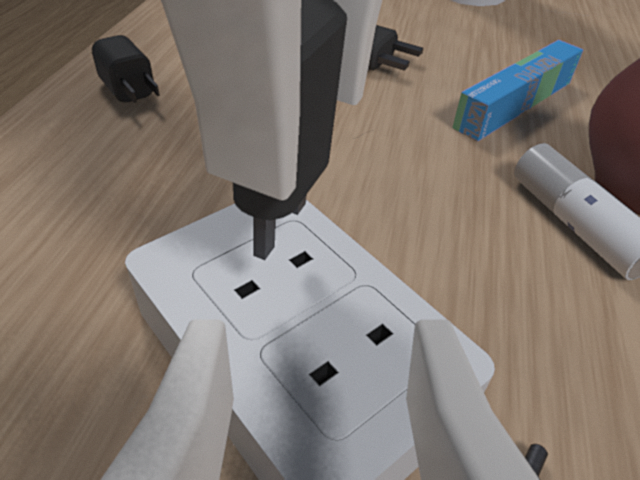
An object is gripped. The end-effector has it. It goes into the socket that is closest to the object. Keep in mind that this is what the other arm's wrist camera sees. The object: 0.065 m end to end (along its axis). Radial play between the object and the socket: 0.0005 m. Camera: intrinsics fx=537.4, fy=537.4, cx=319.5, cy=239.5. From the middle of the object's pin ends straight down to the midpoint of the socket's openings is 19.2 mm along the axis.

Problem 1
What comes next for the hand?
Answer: Swing the object's tail end 2° left, pivoting on its lower end. Roll it 27° clockwise, as seen from its tail end. Shift the object 2.1 mm left and 1.1 mm toward the camera. Then push it straight in.
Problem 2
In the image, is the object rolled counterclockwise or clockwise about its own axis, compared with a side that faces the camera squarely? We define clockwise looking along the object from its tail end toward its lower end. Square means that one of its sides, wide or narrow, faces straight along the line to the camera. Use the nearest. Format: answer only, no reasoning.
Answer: clockwise
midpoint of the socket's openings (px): x=274, y=273
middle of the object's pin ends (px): x=280, y=229
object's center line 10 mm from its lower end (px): x=282, y=205
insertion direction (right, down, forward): [-0.05, 0.71, 0.70]
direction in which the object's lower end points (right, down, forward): [-0.09, 0.70, 0.71]
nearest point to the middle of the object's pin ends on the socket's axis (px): x=274, y=232
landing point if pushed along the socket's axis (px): x=281, y=271
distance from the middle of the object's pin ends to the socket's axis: 2.4 mm
